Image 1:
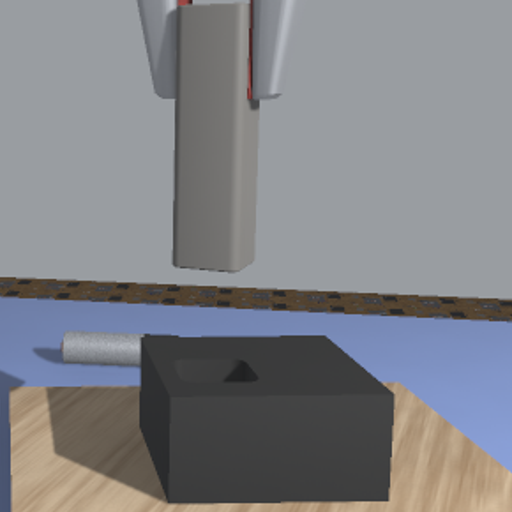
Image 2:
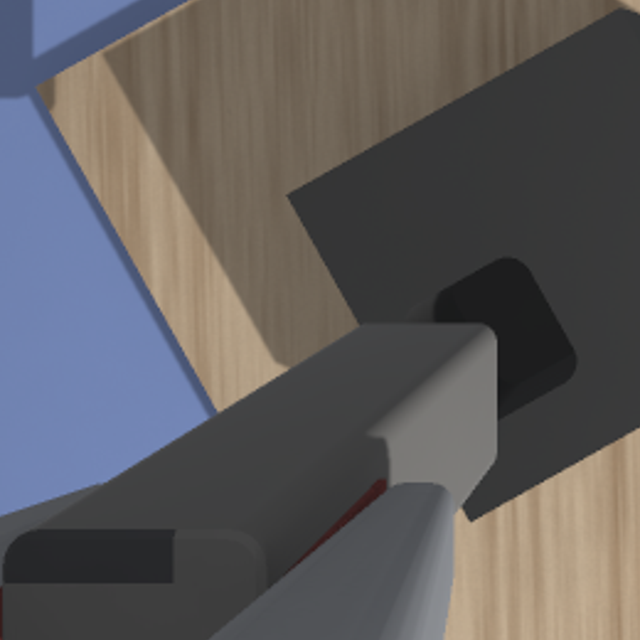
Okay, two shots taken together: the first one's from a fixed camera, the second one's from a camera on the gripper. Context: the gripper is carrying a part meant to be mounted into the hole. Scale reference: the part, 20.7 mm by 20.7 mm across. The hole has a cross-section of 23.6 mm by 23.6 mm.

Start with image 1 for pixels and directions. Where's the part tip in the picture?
(213, 264)

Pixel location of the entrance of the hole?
(214, 370)

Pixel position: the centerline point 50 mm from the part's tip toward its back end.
(217, 98)

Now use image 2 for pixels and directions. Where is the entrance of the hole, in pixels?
(490, 344)

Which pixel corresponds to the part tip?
(424, 396)

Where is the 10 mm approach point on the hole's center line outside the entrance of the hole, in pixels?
(474, 358)

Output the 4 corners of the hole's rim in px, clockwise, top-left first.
(394, 317), (517, 247), (586, 371), (463, 440)

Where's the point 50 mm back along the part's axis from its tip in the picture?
(274, 533)

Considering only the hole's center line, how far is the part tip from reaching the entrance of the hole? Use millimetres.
33 mm

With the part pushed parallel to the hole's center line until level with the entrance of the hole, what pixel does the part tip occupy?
(483, 341)

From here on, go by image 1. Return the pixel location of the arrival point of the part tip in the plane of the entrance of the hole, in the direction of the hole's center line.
(211, 369)

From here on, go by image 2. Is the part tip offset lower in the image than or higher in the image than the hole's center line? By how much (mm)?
0 mm

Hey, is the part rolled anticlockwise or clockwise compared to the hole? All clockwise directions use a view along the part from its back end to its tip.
clockwise

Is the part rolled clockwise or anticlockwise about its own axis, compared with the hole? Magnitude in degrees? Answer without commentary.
clockwise, 29°
